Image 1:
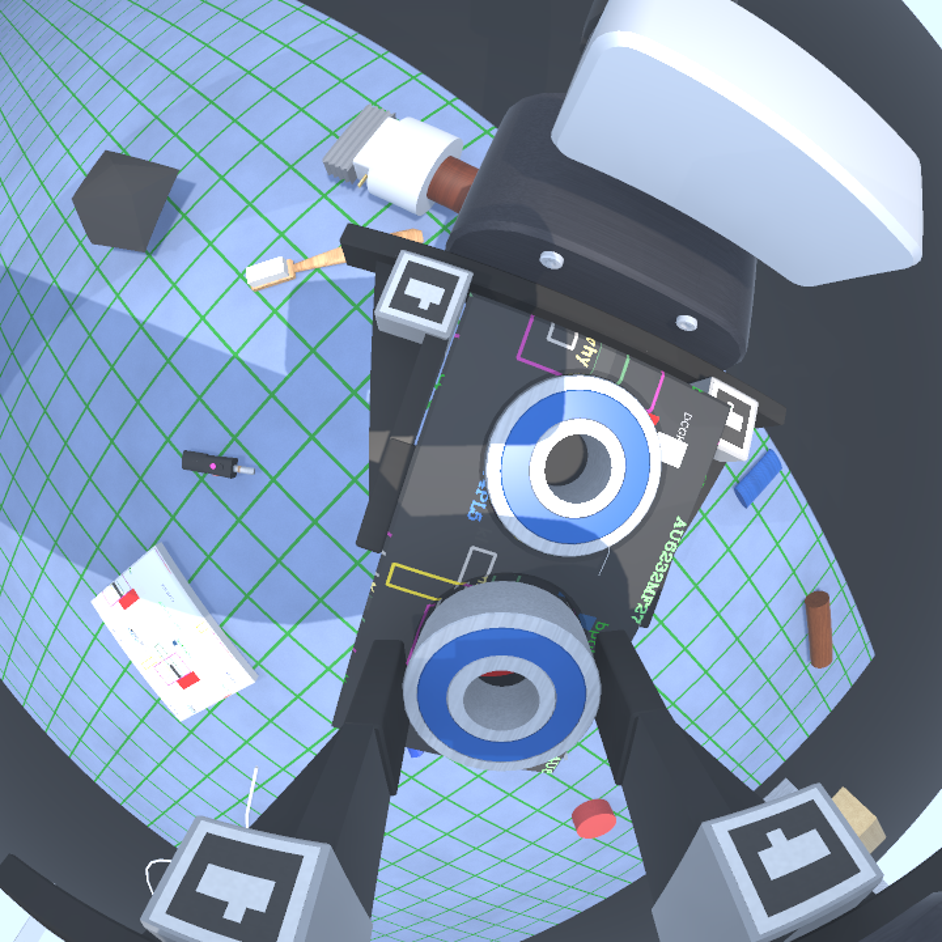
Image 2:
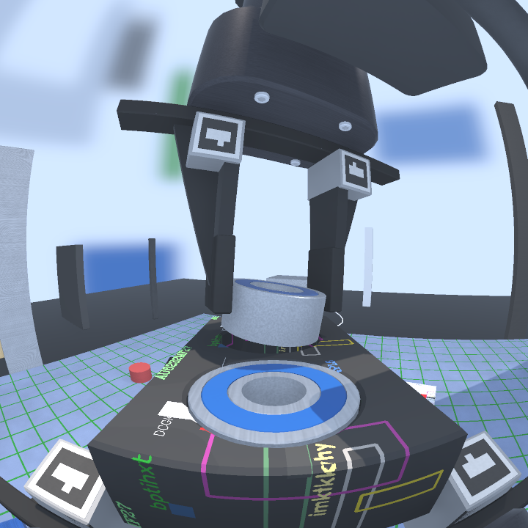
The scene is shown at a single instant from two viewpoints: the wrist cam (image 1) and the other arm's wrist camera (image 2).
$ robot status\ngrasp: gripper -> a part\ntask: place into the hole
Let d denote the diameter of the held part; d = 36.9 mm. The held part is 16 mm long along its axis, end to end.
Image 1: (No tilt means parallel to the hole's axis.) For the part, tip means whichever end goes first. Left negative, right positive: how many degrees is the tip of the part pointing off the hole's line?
6.2°
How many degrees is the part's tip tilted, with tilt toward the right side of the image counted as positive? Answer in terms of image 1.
6.2°
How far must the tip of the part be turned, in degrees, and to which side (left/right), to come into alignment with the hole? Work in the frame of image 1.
6.2 degrees, left
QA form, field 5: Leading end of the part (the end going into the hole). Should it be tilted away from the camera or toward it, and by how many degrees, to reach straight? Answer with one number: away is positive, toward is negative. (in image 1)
-6.4°
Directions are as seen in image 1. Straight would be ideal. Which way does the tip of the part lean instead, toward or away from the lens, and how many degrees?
Away from the lens, 6.4°
